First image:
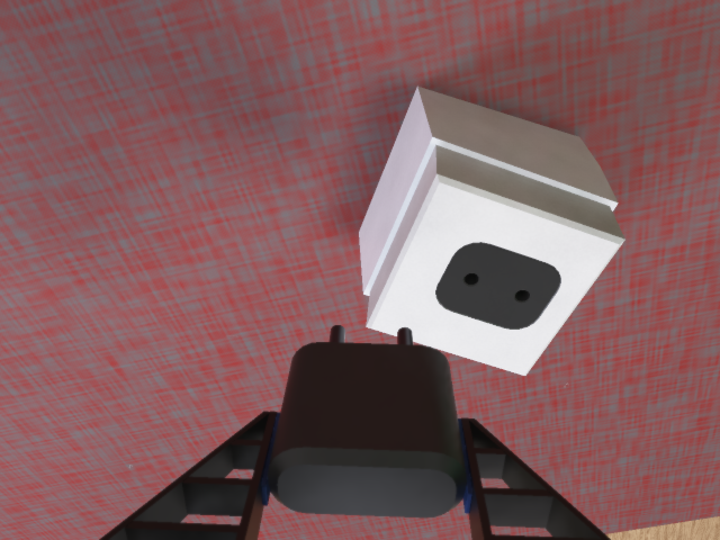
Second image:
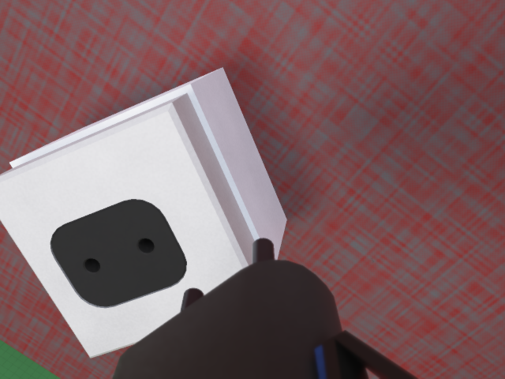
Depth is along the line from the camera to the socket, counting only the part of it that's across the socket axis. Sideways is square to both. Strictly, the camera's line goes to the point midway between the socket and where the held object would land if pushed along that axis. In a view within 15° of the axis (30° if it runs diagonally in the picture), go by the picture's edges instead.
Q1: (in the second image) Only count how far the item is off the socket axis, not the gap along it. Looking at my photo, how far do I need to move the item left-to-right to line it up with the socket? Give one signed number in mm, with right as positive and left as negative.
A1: -25.2 mm
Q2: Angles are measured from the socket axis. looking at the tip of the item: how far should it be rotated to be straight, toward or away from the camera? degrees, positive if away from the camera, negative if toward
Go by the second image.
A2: +5.5°
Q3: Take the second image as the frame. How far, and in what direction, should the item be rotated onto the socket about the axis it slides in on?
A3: 18.0 degrees clockwise
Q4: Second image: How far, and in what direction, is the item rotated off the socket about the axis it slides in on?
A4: 18.0 degrees counterclockwise
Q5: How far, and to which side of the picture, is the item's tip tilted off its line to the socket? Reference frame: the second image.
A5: 6.4° to the left
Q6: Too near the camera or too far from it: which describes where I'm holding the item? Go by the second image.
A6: Too near the camera.
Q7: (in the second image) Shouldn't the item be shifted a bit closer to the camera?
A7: No
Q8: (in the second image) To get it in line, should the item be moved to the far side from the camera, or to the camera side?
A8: To the far side from the camera, 33.7 mm.
